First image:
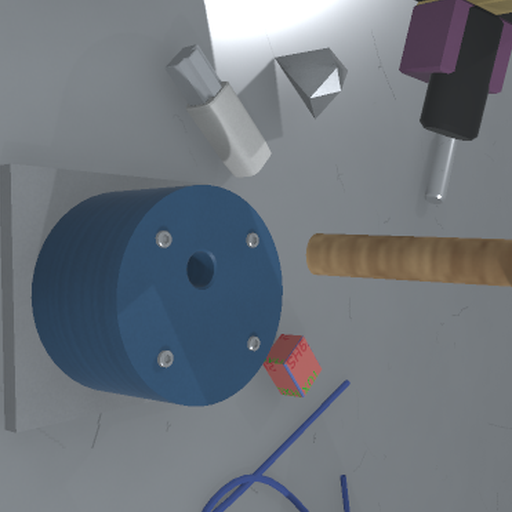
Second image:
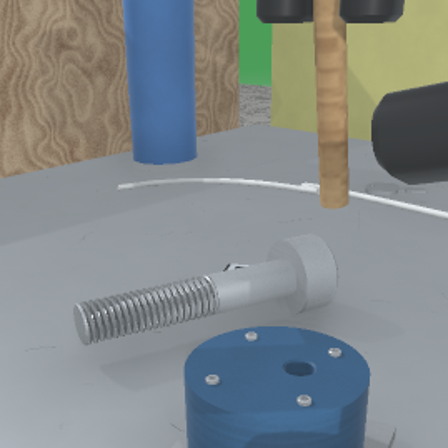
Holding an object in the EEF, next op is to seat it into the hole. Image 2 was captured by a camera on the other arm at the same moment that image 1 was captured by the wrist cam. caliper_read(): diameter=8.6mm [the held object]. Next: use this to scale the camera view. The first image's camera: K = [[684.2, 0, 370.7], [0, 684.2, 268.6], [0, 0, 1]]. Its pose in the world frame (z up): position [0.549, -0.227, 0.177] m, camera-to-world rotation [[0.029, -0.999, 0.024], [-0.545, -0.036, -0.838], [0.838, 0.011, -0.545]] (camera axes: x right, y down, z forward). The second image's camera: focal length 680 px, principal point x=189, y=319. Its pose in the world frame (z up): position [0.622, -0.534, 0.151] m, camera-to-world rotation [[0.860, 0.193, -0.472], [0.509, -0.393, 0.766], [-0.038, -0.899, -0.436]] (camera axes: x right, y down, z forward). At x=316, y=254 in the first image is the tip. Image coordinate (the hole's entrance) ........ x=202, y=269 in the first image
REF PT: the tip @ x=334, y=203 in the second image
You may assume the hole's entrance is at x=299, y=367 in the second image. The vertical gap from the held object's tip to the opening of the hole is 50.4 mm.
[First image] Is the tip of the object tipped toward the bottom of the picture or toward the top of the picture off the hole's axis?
Up
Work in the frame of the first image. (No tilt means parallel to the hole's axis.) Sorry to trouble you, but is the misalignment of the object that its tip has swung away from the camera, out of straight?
No
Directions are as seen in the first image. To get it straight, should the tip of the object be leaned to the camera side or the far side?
Lean it 8° to the far side.
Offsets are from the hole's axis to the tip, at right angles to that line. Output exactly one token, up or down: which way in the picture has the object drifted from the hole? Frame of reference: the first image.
up
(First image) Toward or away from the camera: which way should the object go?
Away from the camera
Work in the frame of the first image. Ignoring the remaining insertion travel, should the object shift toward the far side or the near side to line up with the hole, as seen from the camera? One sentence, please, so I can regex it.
It should shift toward the far side.
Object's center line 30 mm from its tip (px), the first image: x=455, y=260
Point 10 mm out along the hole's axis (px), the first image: x=229, y=269
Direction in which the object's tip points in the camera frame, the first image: [-0.90, -0.05, 0.43]
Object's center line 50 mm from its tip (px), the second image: x=330, y=28
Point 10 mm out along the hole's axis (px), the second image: x=300, y=339
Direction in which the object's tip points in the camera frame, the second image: [0.13, 0.84, 0.52]
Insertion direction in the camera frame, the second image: [0.04, 0.90, 0.44]
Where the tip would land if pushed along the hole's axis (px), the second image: x=326, y=348
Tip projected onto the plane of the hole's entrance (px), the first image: x=154, y=254
